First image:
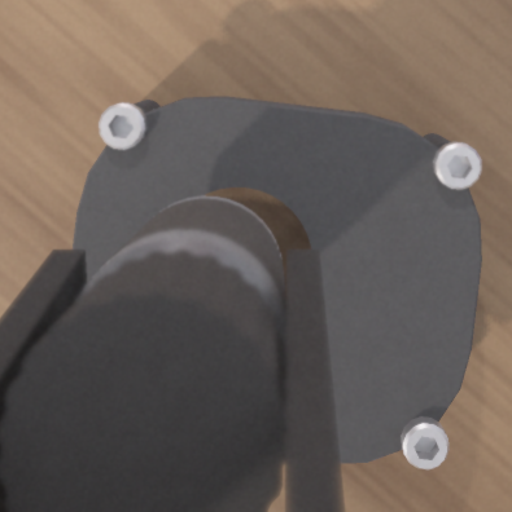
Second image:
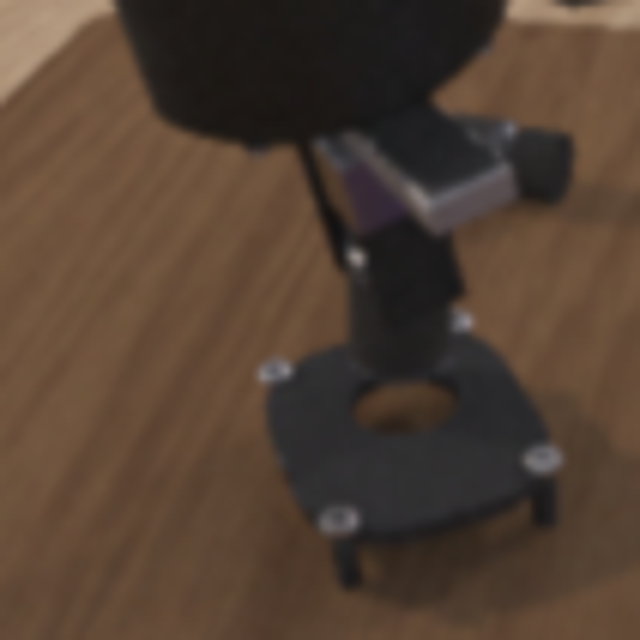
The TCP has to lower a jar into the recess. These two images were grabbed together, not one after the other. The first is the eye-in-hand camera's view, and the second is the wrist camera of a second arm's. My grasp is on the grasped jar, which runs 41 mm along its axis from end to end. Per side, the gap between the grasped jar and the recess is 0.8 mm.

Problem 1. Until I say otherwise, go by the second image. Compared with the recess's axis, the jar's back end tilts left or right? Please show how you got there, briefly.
Leading end at (399, 362)
10 mm back along its center line: (399, 321)
If it were straight, that would be at (394, 322)
The difference has a component of 4.7 px right
At about 5.12 px/mm, that's 4.7 / 5.12 = 0.9 mm
Its back end leans asin(0.9 / 10) = 5° that way, so its leading end points left
=> right
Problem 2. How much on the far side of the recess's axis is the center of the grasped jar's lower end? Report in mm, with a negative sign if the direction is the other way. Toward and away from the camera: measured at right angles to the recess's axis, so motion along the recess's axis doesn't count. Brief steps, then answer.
The second image: leading end at (399, 362), recess at (404, 399)
The first image: leading end at (206, 270), recess at (237, 262)
Let g be the gap along the axis, d the offset away from the second image's camera, and s the offset to the right in the second image
s ≈ -0.2 mm
In the second image it looks 7.3 mm out along the axis: 0.78 g + 0.62 d = 7.3
In the first image it looks -3.7 mm across the axis (right is positive): -0.99 d + 0.13 s = -3.7
Solving: g = 6.4 mm, d = 3.7 mm
=> 3.7
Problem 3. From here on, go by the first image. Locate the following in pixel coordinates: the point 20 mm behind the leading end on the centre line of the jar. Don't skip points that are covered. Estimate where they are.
(186, 325)
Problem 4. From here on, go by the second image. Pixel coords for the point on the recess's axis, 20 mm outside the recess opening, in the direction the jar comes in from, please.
(394, 318)
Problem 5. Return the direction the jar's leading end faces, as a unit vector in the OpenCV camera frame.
[-0.11, 0.76, 0.64]
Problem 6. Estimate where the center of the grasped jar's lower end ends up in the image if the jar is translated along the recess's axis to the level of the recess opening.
(401, 388)
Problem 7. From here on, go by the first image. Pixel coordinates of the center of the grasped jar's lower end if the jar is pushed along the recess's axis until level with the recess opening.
(212, 254)
